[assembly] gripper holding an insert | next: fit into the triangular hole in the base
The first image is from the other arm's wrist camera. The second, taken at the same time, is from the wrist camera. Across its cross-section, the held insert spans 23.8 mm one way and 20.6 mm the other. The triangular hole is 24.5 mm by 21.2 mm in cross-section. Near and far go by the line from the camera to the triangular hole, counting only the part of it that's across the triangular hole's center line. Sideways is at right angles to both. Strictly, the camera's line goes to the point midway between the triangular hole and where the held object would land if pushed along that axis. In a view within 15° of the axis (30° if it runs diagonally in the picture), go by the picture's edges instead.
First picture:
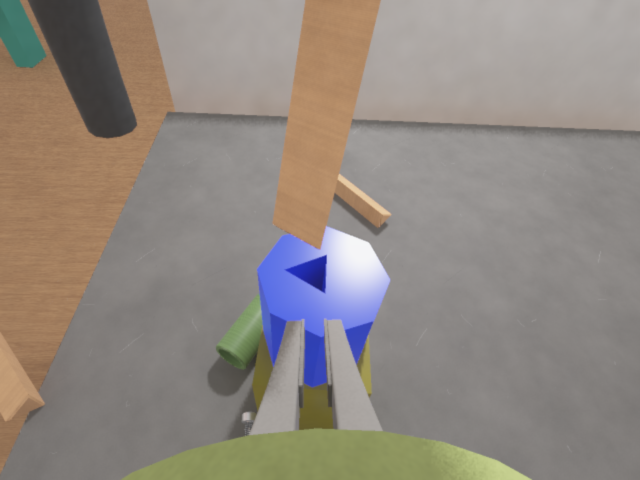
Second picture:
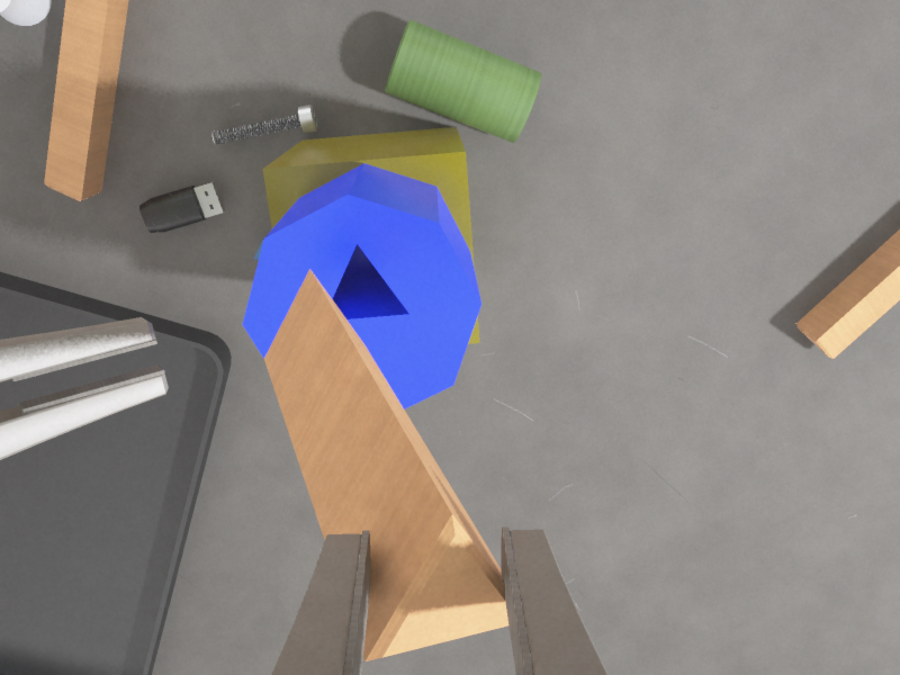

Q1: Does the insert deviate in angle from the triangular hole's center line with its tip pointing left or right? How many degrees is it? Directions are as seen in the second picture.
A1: 18° left
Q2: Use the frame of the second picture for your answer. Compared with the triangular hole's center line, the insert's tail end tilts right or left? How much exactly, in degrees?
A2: 18° right
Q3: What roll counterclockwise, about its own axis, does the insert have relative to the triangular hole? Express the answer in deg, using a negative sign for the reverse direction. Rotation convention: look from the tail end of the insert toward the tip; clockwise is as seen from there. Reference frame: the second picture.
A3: -4
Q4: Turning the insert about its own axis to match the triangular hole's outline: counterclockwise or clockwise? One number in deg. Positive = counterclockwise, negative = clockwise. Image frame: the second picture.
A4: 4
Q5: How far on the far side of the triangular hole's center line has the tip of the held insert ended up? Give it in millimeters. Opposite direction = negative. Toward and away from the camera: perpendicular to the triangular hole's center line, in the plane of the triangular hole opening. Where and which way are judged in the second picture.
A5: -0.5
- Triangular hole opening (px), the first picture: [312, 272]
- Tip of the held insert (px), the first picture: [305, 233]
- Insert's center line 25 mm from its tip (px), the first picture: [317, 175]
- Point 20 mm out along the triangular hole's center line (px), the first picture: [314, 246]
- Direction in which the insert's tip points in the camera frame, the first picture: [-0.20, 0.84, 0.51]
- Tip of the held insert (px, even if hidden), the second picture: [312, 322]
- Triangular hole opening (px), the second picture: [363, 293]
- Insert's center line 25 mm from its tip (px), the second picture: [335, 368]
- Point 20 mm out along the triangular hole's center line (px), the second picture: [357, 315]
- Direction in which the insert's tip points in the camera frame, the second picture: [-0.33, -0.39, 0.86]
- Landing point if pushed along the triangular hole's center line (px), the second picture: [330, 280]
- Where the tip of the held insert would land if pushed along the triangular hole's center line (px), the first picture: [302, 285]
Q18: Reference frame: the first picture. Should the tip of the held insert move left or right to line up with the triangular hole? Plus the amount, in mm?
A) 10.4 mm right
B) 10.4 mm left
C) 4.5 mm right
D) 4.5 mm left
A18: C
